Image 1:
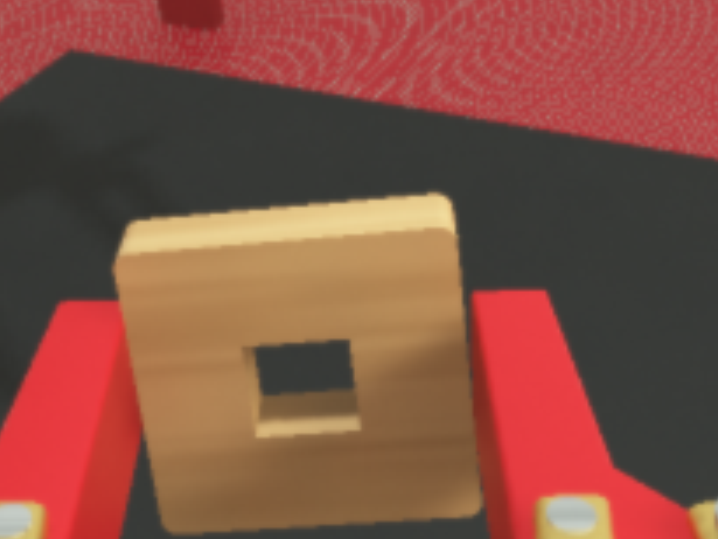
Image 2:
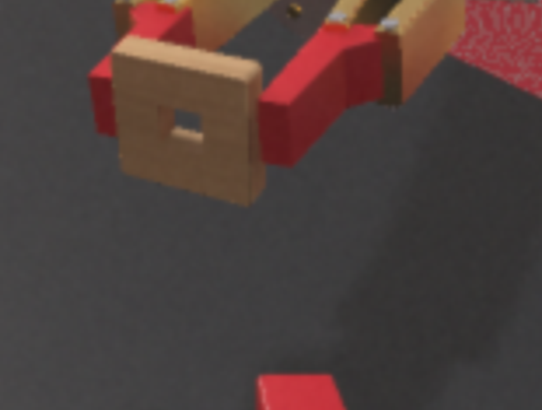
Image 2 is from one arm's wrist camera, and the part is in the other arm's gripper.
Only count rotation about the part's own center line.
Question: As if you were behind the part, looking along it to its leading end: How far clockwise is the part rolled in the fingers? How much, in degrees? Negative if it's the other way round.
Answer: -4
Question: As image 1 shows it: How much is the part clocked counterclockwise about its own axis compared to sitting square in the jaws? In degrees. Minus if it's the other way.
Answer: +4
